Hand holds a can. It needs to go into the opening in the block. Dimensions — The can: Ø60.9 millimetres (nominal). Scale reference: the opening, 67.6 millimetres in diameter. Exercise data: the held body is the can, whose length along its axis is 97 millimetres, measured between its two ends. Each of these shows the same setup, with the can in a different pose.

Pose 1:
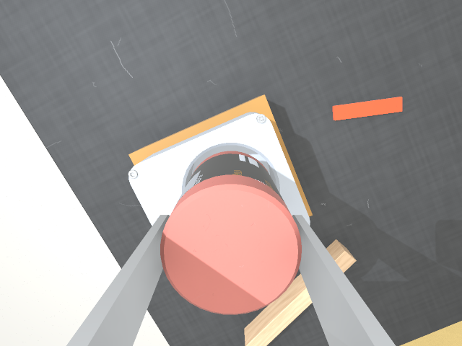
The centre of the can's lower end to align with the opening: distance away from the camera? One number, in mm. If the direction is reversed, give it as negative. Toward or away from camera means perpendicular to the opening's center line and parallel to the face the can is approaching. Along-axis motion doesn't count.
0

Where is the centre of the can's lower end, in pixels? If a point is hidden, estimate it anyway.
x=230, y=192

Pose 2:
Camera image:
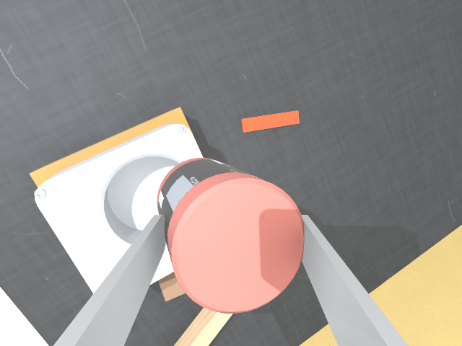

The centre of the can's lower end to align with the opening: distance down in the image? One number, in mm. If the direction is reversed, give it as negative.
2

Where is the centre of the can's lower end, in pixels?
x=200, y=199

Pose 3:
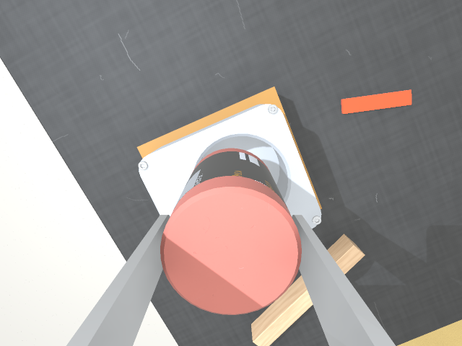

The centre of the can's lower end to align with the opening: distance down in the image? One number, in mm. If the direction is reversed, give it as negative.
-4

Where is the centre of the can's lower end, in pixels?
x=231, y=189

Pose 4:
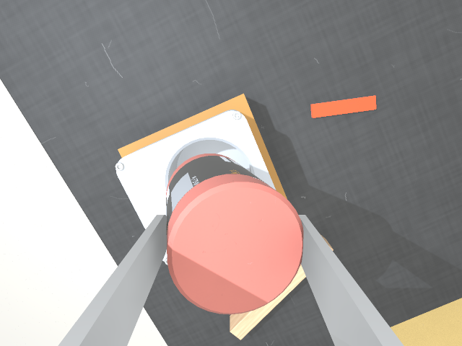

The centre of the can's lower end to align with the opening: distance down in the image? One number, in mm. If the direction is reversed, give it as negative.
-3

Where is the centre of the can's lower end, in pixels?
x=209, y=194

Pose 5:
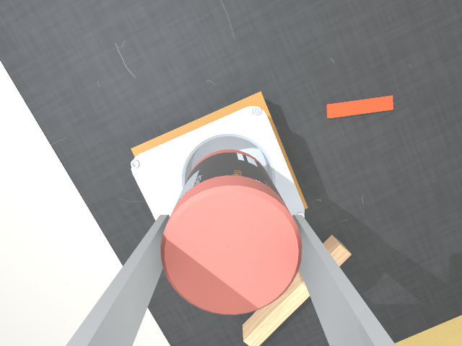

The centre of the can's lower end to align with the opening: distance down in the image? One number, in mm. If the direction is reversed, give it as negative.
-4

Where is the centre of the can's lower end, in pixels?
x=228, y=190

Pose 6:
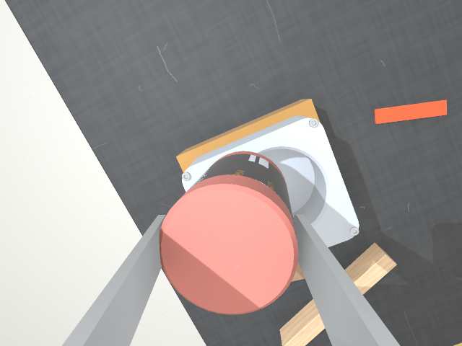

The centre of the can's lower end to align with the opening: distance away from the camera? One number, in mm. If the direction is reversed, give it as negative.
9

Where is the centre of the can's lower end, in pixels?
x=244, y=192
